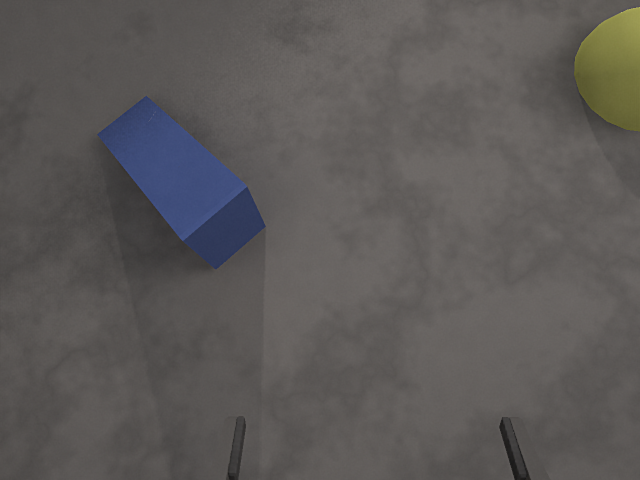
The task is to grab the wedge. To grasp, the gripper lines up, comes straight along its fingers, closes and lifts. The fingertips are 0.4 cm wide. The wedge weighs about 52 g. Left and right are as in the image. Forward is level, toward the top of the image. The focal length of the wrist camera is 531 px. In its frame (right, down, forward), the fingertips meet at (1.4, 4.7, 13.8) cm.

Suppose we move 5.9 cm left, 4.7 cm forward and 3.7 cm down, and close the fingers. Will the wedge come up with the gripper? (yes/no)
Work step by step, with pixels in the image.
Open fingertips: (100, 269) and (286, 268)
Their height above the table: 2.9 cm
Way in: clear.
Between the pads: nothing. They close 0.5 cm short of it.
Answer: no
